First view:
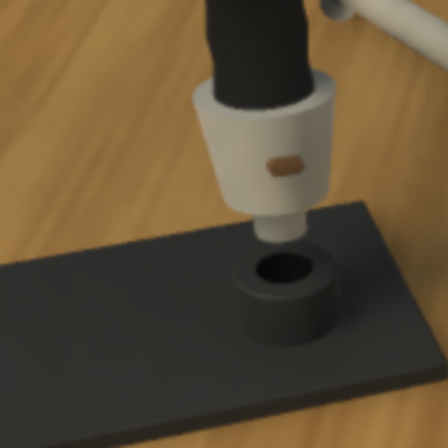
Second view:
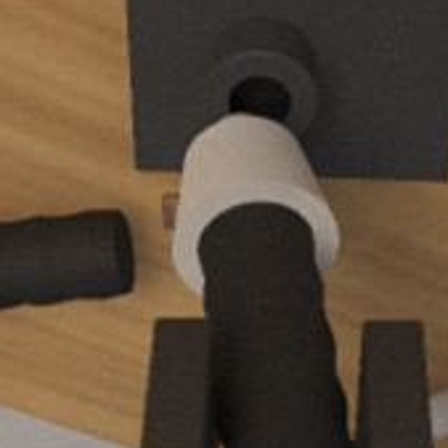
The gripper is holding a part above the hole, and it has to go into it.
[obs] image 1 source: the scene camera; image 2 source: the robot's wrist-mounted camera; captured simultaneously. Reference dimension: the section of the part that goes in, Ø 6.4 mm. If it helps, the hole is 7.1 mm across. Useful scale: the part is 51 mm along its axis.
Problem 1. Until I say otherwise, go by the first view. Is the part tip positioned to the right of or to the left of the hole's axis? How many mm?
0 mm
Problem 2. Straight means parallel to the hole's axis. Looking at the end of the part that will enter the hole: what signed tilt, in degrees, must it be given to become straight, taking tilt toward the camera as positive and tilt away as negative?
-7°
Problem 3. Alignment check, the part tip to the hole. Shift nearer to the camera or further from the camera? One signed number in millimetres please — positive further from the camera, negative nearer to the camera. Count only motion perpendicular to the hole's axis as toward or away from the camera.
2
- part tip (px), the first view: (281, 231)
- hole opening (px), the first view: (284, 267)
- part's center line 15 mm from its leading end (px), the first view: (267, 117)
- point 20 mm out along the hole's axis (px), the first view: (270, 128)
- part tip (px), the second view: (238, 136)
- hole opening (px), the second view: (259, 103)
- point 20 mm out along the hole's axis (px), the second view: (255, 217)
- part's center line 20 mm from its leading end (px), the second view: (257, 258)
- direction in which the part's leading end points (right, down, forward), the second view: [-0.10, -0.73, 0.67]
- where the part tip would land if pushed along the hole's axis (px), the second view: (240, 100)
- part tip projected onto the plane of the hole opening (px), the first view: (285, 277)
